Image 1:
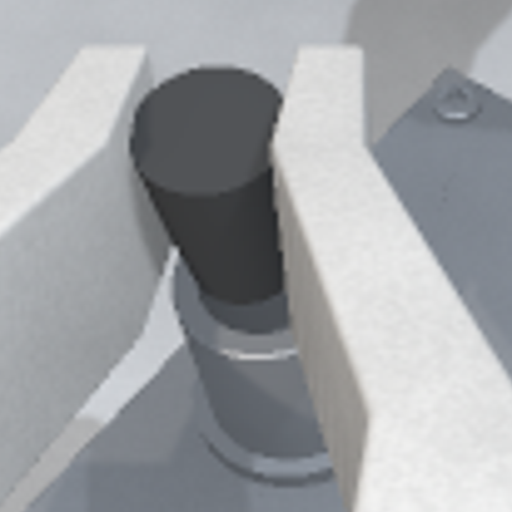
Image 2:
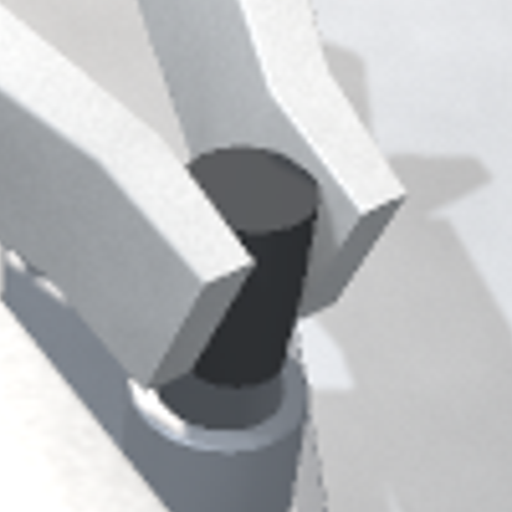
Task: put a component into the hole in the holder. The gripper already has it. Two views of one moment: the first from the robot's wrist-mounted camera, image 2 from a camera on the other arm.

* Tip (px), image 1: (248, 254)
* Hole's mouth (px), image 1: (267, 274)
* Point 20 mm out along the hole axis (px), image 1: (237, 162)
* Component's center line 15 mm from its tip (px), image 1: (223, 174)
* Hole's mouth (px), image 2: (218, 383)
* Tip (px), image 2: (231, 351)
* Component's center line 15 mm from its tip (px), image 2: (242, 245)
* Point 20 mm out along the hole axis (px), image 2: (237, 247)
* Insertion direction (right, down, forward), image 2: [-0.03, 0.77, 0.64]
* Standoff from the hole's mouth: 4.1 mm
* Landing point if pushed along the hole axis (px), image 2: (227, 378)
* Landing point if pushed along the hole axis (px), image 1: (253, 275)

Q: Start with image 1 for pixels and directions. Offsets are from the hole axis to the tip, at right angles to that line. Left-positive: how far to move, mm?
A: -1.4 mm

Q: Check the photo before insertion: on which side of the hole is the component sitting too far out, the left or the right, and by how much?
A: The left, 1.4 mm

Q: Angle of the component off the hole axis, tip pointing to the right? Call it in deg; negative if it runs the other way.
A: 1
